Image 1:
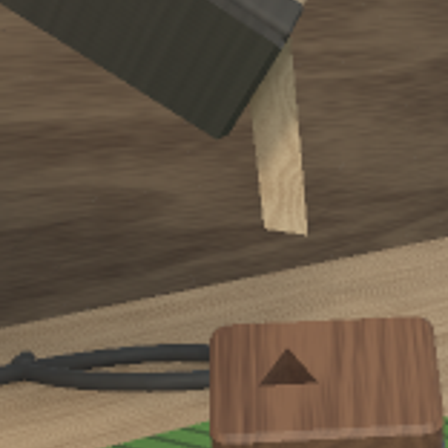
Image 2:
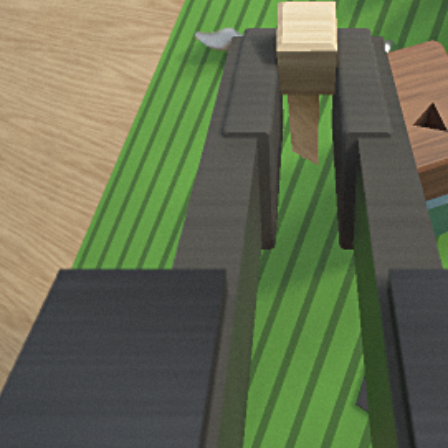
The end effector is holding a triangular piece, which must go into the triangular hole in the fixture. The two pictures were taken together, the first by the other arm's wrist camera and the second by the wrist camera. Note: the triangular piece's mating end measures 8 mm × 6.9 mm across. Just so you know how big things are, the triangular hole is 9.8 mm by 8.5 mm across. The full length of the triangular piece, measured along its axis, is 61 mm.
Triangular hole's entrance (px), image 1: [288, 371]
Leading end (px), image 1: [289, 223]
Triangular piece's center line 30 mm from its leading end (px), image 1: [275, 76]
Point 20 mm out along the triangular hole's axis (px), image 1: [280, 279]
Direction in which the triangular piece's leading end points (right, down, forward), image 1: [0.00, 0.63, 0.77]
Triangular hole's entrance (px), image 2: [431, 119]
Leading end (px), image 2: [309, 150]
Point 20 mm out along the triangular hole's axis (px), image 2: [444, 83]
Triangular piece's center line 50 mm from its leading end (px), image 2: [307, 54]
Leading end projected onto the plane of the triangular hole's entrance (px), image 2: [309, 152]
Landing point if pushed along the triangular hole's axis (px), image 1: [290, 228]
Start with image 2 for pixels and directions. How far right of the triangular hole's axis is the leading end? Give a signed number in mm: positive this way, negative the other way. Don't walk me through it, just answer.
-30.5
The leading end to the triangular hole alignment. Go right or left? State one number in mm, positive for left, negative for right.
-30.5
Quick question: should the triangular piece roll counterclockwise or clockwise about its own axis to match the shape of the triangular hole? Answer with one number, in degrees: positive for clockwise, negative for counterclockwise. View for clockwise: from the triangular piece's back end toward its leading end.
-18
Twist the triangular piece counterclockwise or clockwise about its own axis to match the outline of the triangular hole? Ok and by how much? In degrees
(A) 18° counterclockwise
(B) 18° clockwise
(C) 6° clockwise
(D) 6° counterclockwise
A
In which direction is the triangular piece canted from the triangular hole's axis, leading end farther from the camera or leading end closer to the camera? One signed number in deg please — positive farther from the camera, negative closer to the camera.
1
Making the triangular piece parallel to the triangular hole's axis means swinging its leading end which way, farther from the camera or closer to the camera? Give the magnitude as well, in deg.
Closer, 1°
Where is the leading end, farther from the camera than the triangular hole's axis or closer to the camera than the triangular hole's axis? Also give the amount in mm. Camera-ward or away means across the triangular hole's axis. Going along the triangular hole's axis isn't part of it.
Closer, 17.7 mm
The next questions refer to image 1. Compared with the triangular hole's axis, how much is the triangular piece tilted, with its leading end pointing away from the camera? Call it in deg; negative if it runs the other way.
-1
